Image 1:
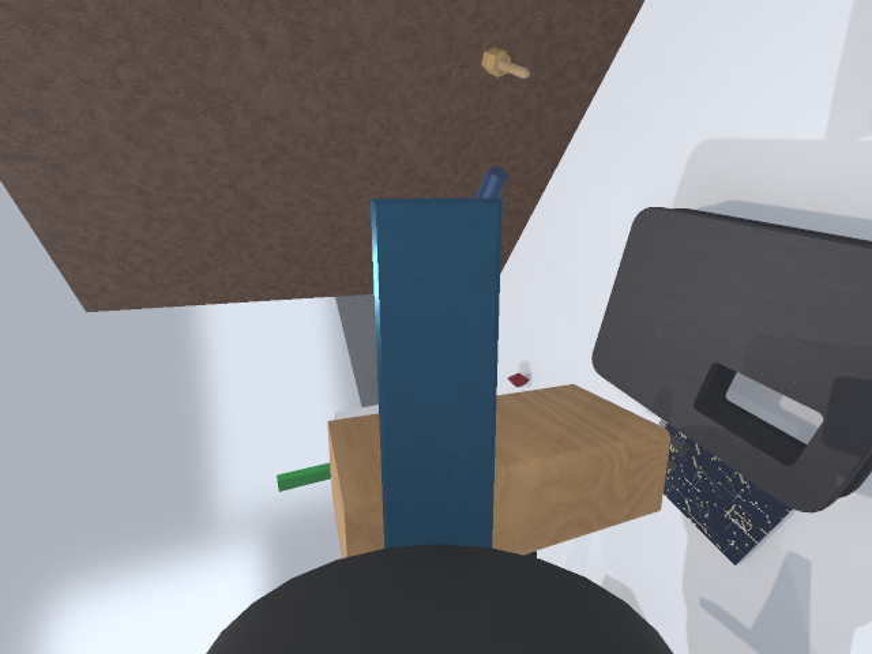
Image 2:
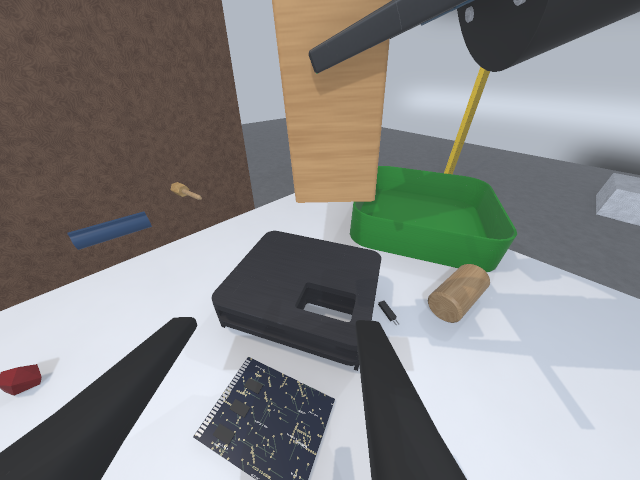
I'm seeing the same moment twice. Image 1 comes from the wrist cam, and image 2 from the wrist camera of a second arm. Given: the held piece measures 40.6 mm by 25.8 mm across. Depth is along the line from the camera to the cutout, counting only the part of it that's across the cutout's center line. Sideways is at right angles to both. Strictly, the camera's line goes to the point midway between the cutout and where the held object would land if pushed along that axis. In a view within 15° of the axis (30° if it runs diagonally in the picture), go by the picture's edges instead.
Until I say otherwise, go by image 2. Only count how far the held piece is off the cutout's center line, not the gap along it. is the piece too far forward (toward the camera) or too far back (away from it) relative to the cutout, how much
too far back, 7 mm

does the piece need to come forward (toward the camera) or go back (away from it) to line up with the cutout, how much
forward, 7 mm

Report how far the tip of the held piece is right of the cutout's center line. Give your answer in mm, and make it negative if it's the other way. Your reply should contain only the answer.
+1

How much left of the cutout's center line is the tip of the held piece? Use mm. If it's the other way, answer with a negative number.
-1

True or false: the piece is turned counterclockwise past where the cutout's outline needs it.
True

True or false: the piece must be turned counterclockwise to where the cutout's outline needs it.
False
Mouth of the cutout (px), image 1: (749, 411)
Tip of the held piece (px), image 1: (609, 440)
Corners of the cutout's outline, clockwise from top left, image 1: (713, 360), (826, 416), (790, 469), (691, 407)
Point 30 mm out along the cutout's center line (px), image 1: (705, 425)
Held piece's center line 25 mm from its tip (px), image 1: (544, 454)
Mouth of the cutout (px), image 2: (326, 300)
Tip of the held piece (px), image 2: (334, 191)
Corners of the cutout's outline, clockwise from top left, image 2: (306, 281), (357, 294), (350, 322), (293, 307)
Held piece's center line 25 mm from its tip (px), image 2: (334, 143)
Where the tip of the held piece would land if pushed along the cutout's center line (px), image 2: (328, 293)
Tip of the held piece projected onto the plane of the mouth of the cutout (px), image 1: (755, 396)
